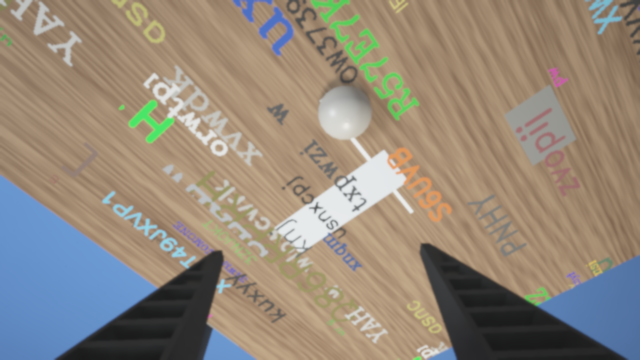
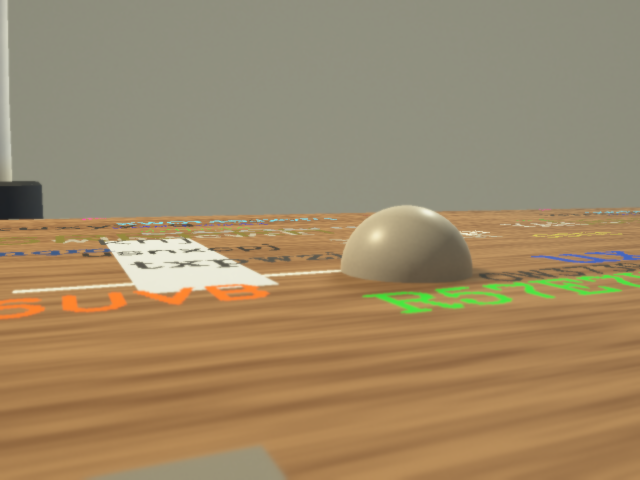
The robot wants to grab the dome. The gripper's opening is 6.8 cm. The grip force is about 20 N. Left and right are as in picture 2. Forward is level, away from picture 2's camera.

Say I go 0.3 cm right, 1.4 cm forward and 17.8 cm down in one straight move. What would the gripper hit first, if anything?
The dome
